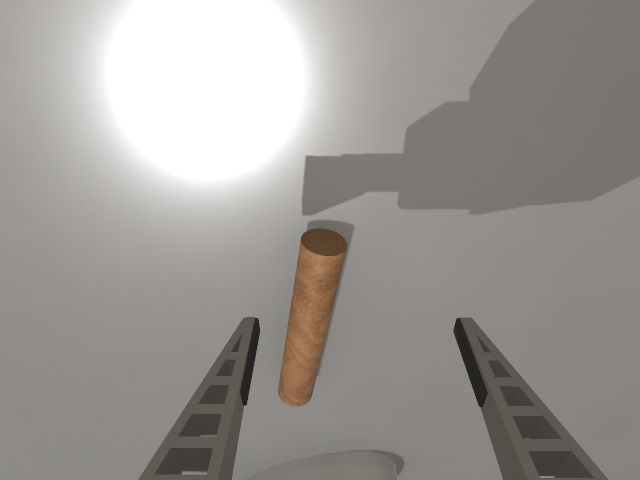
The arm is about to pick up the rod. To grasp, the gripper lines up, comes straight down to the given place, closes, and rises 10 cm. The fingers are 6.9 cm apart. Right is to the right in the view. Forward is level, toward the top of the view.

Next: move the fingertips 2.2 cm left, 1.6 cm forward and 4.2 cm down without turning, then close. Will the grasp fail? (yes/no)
yes
